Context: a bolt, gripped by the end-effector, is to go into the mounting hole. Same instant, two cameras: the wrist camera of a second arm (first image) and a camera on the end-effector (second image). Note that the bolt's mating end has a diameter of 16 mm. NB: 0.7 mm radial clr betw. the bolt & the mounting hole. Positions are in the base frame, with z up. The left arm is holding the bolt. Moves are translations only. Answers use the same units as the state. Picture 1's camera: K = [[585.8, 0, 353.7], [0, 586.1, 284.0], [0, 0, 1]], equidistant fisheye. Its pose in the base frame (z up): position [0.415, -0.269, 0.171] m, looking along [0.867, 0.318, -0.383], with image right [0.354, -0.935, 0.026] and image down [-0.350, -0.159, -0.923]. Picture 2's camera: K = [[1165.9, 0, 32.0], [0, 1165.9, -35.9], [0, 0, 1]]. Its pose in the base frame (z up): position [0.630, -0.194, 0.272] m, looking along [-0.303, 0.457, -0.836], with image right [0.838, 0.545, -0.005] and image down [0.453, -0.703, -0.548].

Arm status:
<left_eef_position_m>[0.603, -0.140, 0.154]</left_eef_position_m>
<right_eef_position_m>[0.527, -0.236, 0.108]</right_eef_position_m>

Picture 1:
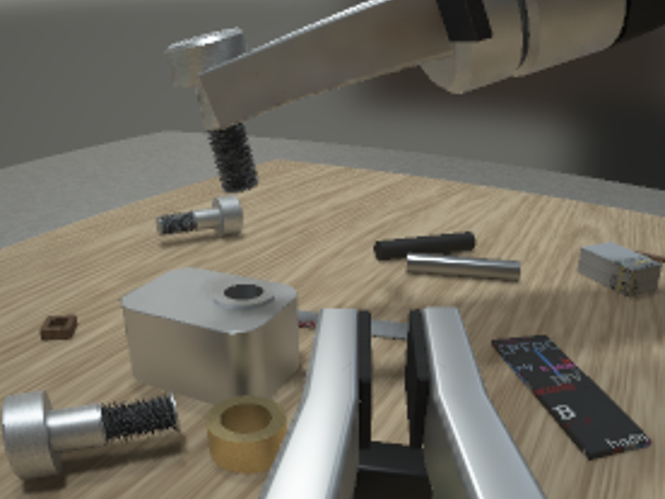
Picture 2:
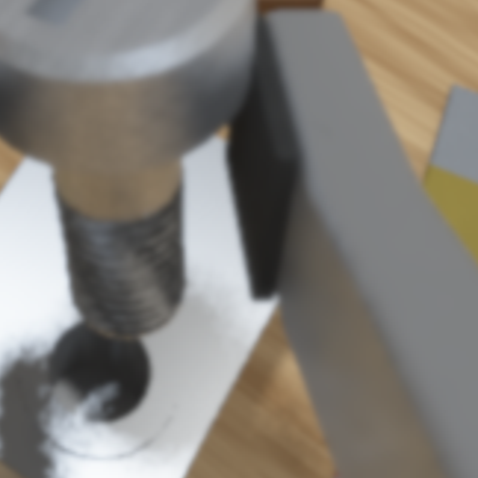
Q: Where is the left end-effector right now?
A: [0.603, -0.140, 0.154]
